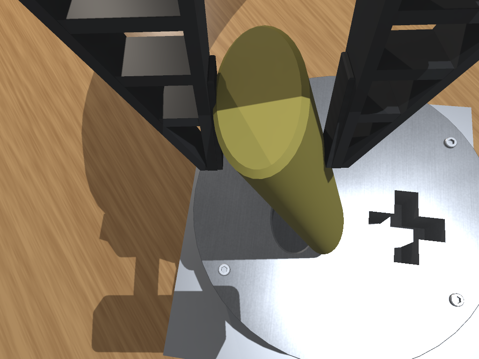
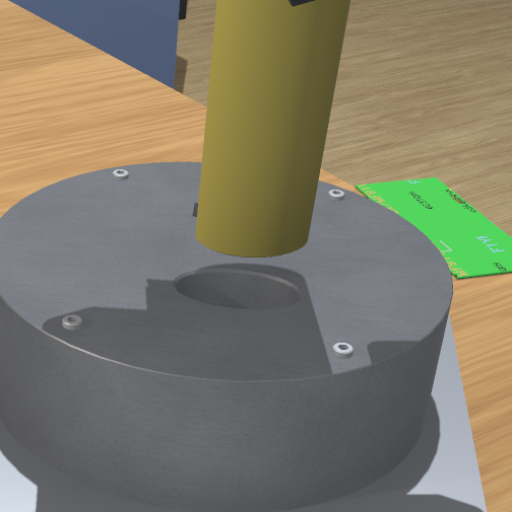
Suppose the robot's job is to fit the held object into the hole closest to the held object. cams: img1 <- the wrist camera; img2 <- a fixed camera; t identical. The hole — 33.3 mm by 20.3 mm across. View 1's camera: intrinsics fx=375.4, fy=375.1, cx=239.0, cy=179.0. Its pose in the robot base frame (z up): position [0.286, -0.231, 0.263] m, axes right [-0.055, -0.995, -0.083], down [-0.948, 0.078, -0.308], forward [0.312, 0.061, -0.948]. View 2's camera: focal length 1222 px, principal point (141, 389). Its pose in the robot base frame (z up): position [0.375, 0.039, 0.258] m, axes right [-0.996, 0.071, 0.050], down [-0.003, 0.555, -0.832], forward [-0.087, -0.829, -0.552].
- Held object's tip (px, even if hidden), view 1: (321, 217)
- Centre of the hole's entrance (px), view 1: (295, 214)
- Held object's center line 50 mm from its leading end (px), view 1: (302, 179)
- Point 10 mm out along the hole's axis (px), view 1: (296, 208)
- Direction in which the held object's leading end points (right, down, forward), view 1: [0.31, 0.31, 0.90]
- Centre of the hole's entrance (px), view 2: (237, 288)
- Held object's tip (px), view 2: (251, 239)
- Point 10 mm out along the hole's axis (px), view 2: (241, 255)
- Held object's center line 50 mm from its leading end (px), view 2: (273, 78)
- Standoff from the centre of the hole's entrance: 9.8 mm
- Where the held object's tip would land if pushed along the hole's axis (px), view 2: (247, 271)
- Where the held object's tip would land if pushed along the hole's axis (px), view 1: (318, 221)
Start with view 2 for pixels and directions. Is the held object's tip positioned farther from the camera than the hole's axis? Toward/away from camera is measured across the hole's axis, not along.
Yes
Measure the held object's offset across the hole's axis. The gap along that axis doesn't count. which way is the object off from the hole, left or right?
right
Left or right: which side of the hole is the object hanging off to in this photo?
right
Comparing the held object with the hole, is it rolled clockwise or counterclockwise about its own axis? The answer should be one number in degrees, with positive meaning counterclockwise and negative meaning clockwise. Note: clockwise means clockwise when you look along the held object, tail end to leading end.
8.2
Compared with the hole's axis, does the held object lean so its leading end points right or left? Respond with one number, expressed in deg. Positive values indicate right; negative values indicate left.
-1.0
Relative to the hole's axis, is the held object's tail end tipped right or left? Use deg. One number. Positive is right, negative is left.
1.0
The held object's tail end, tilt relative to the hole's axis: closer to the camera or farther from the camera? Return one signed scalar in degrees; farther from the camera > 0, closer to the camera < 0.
-13.3
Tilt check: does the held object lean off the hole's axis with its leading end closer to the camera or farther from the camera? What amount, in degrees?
Farther, 13.3 degrees
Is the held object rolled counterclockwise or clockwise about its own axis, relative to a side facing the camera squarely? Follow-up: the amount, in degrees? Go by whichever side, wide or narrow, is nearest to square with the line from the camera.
Counterclockwise, 9.4 degrees
